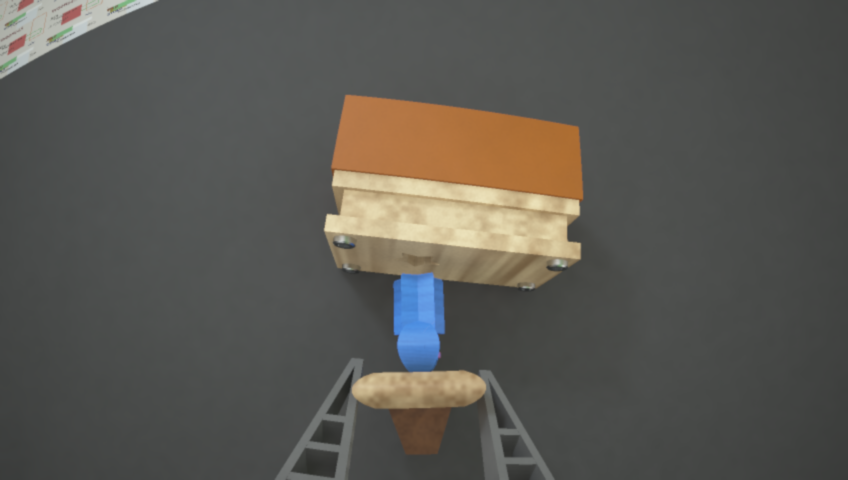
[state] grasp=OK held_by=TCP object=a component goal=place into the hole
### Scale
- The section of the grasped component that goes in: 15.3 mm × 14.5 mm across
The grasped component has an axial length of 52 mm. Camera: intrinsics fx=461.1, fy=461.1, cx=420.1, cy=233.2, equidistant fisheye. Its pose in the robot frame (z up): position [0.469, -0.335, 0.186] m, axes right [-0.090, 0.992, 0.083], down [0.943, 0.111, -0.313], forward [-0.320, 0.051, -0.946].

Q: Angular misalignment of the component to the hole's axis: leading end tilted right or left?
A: left
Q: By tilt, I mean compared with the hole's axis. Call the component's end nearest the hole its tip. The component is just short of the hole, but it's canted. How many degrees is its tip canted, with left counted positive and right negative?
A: +7°
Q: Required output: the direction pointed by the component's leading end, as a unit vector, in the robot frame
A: [-0.99, -0.11, -0.04]
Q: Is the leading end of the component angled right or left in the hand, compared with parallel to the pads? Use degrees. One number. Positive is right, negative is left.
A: -6
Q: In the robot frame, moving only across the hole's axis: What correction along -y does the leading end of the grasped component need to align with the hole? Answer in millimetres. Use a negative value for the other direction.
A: 0.7
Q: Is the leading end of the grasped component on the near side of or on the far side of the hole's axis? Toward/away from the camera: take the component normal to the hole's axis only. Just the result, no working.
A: near side
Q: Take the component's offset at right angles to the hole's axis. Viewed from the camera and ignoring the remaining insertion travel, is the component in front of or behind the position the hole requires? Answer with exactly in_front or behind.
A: in_front
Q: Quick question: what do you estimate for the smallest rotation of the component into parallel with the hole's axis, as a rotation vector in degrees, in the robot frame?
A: [0, 2, -6]
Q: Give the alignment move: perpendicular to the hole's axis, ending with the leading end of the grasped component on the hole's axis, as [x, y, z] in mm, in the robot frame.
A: [0.0, -0.7, -4.8]
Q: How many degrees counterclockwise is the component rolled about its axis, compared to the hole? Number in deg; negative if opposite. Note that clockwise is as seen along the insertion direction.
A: 7
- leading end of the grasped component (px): (417, 278)
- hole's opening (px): (416, 260)
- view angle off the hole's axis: 75°
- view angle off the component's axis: 75°
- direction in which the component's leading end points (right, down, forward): [-0.02, -0.94, 0.35]
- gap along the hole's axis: 7.0 mm
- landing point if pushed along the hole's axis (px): (419, 256)
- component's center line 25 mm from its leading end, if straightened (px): (410, 359)
